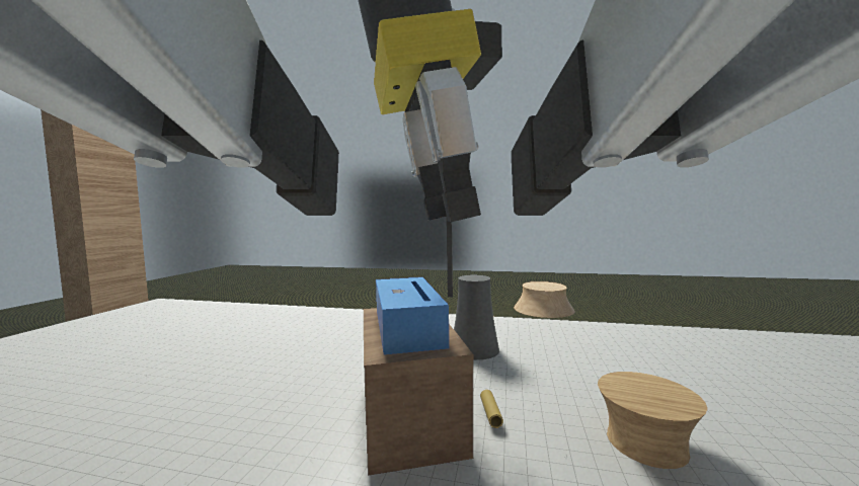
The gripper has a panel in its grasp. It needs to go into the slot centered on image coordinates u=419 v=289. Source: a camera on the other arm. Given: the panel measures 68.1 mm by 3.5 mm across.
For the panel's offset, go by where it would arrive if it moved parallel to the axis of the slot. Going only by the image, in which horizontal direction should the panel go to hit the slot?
Leftward
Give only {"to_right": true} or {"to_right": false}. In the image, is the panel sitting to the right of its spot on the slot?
{"to_right": true}
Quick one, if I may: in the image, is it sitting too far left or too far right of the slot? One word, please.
right
